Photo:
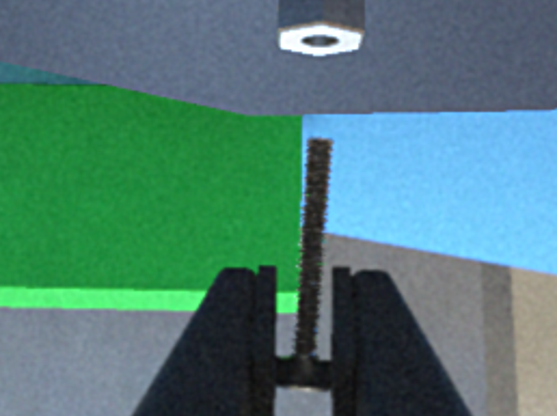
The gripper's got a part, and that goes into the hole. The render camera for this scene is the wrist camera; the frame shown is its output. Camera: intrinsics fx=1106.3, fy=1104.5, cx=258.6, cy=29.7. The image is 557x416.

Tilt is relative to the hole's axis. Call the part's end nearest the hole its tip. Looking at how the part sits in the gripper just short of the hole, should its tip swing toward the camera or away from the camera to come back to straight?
Its tip should swing 5° away from the camera.
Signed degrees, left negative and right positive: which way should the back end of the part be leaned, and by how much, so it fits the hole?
+4°
